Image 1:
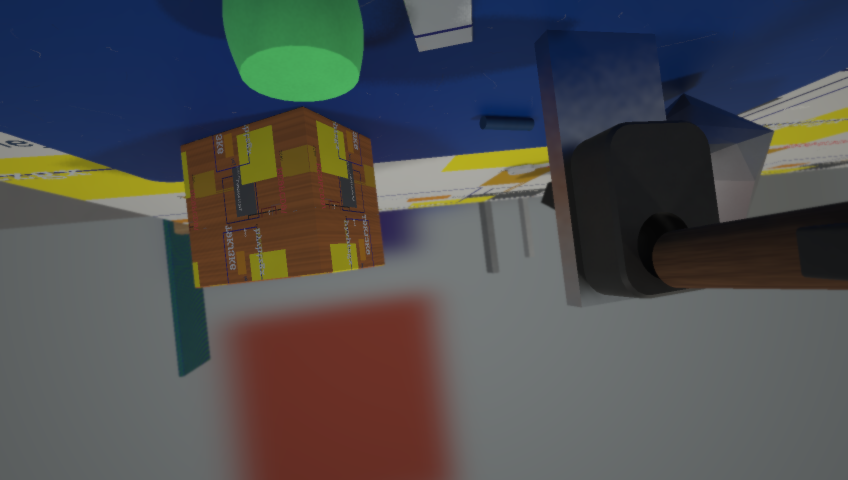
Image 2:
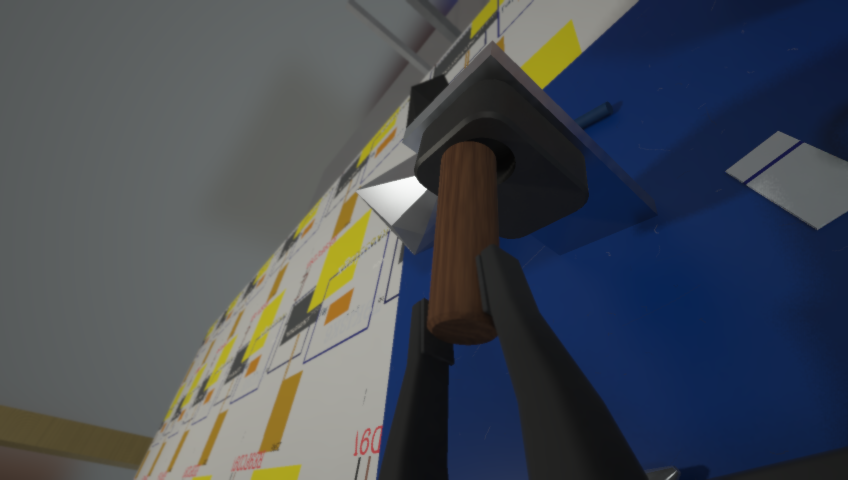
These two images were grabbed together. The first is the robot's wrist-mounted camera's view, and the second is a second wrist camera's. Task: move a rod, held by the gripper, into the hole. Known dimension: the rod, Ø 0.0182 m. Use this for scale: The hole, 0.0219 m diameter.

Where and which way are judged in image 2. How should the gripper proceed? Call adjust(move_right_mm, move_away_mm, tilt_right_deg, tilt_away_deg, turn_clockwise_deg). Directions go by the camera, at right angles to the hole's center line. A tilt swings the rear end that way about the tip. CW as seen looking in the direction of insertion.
adjust(4.7, 1.5, -4, 1, 0)
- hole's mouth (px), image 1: (665, 245)
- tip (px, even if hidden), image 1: (674, 259)
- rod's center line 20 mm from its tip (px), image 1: (736, 254)
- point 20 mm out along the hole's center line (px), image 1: (730, 241)
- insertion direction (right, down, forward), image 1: [-0.24, 0.05, 0.97]
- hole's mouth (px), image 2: (482, 164)
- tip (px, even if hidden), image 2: (468, 160)
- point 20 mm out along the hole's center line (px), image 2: (477, 209)
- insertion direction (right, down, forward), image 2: [0.16, -0.81, 0.56]
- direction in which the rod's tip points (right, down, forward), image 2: [0.09, -0.81, 0.58]
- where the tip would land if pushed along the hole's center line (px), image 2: (468, 159)
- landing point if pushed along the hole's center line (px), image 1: (672, 259)
